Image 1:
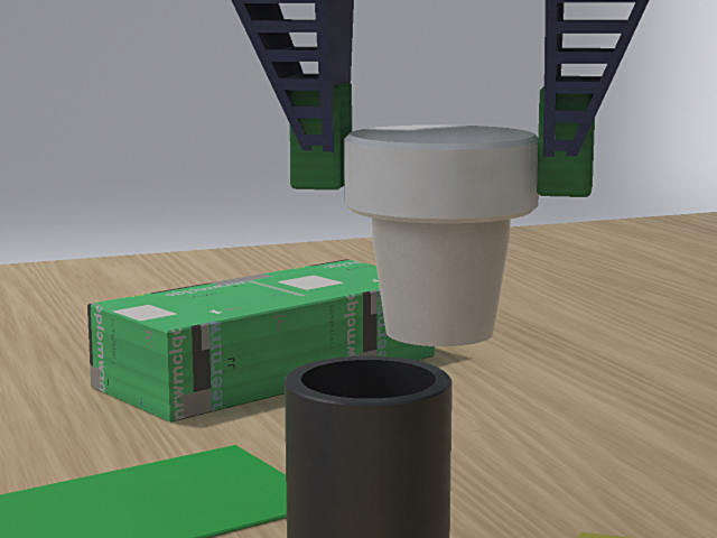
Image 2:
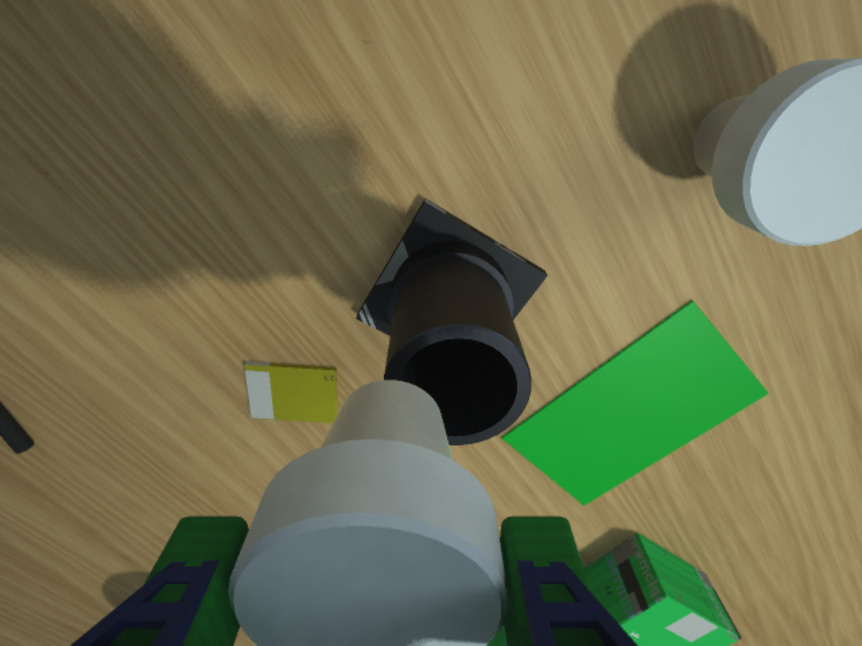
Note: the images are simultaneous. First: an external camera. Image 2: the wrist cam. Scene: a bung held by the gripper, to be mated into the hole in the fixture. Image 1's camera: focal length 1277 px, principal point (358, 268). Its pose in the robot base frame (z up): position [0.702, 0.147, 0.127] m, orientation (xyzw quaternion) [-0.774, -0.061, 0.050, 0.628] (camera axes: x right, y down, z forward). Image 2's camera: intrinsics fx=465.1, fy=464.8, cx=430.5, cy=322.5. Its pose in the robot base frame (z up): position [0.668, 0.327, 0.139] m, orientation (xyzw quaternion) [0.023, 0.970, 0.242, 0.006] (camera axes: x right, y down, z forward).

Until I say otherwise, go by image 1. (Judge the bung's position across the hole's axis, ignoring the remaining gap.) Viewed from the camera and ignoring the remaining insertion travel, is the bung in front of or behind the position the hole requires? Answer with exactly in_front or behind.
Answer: in_front
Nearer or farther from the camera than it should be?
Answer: nearer
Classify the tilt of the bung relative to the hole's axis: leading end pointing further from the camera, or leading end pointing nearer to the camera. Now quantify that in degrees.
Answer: 0°
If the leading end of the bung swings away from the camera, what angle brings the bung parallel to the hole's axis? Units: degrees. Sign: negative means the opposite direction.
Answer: 0
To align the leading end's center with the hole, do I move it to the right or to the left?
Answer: left
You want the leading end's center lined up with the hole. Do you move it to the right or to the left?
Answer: left
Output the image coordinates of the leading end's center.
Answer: (439, 332)
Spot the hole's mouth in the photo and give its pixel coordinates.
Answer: (368, 378)
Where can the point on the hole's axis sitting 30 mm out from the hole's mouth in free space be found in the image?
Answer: (368, 229)
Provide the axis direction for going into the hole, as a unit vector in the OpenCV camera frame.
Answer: [0.00, 0.98, 0.20]
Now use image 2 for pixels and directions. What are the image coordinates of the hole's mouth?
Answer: (457, 390)
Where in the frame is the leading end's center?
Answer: (390, 421)
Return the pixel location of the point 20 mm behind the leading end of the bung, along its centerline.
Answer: (381, 500)
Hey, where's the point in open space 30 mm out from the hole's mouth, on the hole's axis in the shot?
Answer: (466, 497)
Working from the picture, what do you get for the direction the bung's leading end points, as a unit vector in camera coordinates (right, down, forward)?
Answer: [0.00, -0.47, 0.88]
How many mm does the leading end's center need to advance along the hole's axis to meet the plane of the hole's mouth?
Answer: 10 mm
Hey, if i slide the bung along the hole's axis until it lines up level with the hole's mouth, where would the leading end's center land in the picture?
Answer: (394, 392)
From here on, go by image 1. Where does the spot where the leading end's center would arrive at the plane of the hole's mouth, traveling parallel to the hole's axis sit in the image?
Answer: (439, 381)
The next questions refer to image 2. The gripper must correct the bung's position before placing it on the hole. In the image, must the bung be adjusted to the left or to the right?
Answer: To the right
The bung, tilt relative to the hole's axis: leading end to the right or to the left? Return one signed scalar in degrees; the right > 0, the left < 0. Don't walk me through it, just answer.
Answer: 0
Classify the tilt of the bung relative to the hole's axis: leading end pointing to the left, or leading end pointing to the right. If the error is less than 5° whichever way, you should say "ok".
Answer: ok
